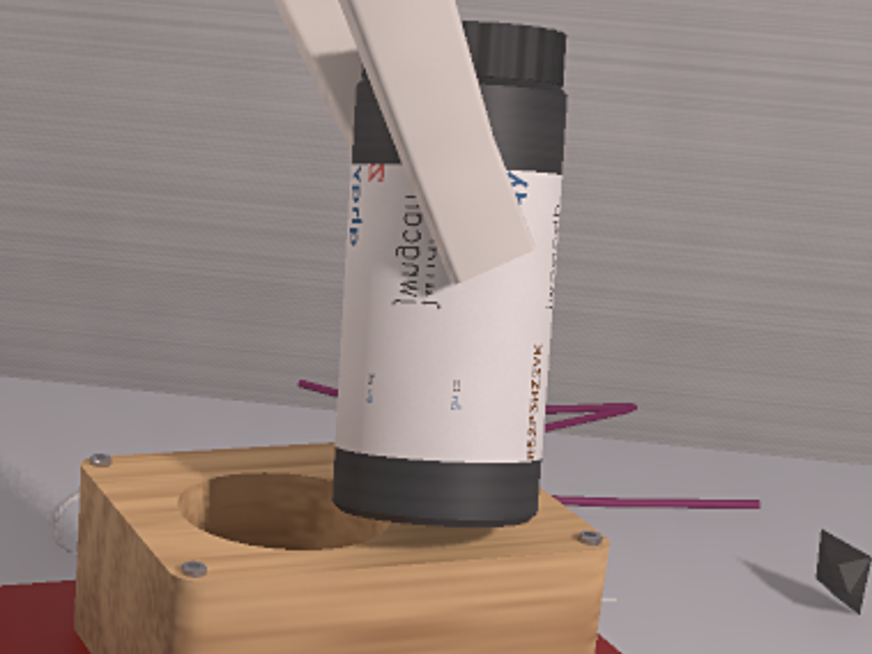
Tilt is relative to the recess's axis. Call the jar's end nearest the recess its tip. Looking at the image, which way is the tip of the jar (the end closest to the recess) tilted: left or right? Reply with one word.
right

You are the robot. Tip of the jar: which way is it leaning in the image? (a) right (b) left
a

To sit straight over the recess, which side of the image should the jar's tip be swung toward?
Left

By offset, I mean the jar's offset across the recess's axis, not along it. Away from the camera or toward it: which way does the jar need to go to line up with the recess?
away

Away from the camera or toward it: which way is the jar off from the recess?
toward

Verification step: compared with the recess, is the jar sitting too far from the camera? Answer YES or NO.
NO

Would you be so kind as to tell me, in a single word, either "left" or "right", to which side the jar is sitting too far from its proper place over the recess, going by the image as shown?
right

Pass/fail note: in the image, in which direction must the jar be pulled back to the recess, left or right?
Left

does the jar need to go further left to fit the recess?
yes

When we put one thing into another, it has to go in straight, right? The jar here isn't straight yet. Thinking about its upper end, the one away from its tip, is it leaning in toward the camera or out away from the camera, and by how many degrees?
Out away from the camera, 14 degrees.

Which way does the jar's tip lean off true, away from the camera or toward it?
Toward
